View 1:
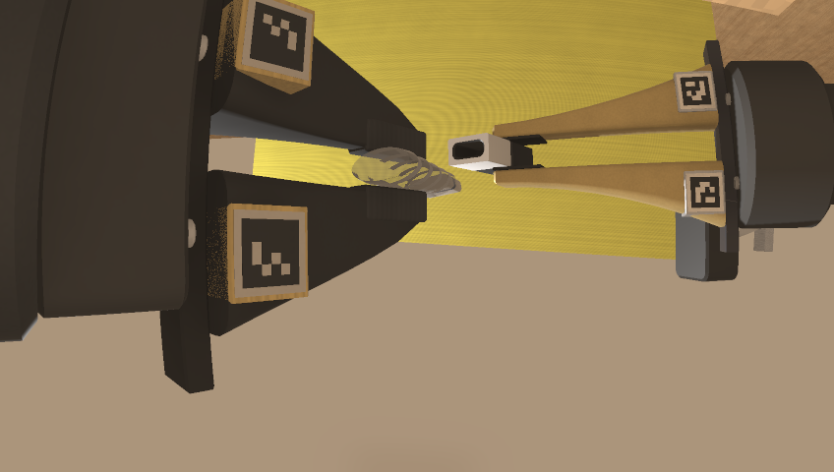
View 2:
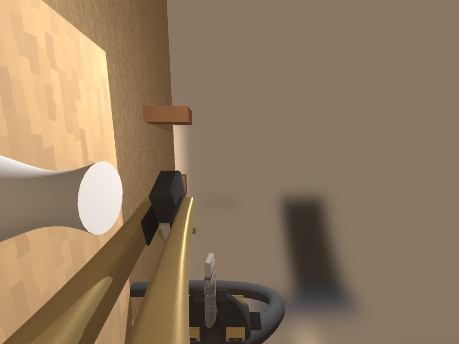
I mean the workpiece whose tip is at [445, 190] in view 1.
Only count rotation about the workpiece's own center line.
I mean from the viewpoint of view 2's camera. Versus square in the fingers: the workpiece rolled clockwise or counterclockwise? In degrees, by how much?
Clockwise, 9.5 degrees
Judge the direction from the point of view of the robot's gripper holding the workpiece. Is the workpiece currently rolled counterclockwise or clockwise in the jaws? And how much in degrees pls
Counterclockwise, 9.5 degrees
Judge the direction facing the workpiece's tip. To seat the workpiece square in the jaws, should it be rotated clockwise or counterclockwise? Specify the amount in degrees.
Counterclockwise, 9.5 degrees
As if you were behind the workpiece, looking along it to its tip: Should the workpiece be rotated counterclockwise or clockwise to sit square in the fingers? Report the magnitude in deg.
Clockwise, 9.5 degrees
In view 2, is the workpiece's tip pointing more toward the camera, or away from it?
Toward
